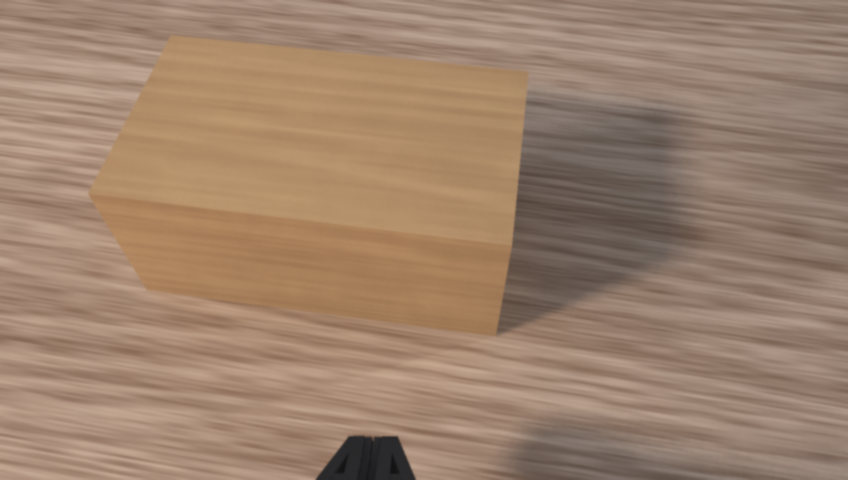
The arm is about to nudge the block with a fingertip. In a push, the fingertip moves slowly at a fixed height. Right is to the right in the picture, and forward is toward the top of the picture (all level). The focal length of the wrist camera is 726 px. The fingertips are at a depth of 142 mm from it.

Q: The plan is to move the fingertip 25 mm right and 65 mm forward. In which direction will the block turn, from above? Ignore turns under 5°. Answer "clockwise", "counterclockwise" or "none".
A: counterclockwise

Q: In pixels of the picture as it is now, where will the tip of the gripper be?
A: [485, 196]
